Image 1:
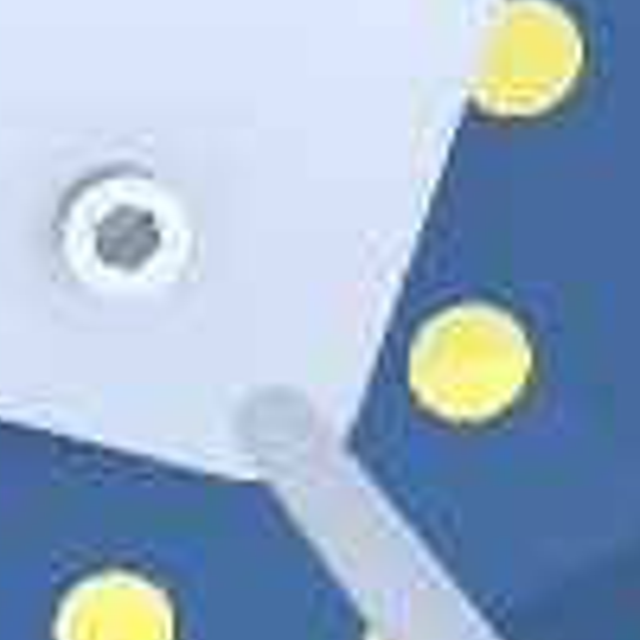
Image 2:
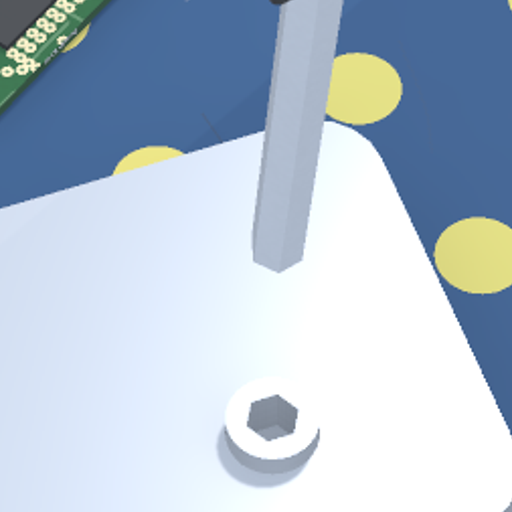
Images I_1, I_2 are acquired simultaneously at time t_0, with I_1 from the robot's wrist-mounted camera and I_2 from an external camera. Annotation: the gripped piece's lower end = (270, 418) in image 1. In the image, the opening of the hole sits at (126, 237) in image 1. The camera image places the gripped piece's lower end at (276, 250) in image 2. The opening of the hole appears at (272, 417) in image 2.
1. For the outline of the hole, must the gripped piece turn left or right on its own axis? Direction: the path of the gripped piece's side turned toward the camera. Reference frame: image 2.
left
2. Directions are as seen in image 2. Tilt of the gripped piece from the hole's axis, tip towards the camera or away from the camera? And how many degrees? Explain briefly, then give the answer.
If it were straight, the gripped piece would be seen about 33° from end-on
It's seen about 30° from end-on
Its back end leans 33 - 30 = 3° towards the camera, so its tip points away from the camera
=> 3° away
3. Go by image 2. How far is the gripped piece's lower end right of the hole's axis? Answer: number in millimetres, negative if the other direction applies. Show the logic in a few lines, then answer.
Tip at (276, 250), hole at (272, 417)
Gap along the axis ≈ 34.5 mm
Pushed straight in, it lands at (275, 423)
Its miss has a component of 2.6 px right
Scale that way ≈ 9.14 px/mm
Offset = 2.6 / 9.14 = 0.3 mm
=> +0.3
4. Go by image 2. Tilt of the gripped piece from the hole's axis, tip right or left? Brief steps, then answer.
Tip at (276, 250)
30 mm back along its center line: (299, 86)
If it were straight, that would be at (278, 71)
The difference has a component of 21.9 px right
At about 10.92 px/mm, that's 21.9 / 10.92 = 2.0 mm
Its back end leans asin(2.0 / 30) = 4° that way, so its tip points left
=> left
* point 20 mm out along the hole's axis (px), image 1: (204, 327)
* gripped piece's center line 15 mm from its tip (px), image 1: (362, 540)
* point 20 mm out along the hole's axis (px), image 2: (273, 321)
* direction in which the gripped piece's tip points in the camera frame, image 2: [-0.08, 0.49, 0.87]
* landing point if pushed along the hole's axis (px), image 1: (123, 246)
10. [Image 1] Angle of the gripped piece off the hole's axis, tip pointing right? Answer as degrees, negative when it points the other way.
-1
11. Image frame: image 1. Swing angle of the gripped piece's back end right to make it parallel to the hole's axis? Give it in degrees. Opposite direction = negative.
-1
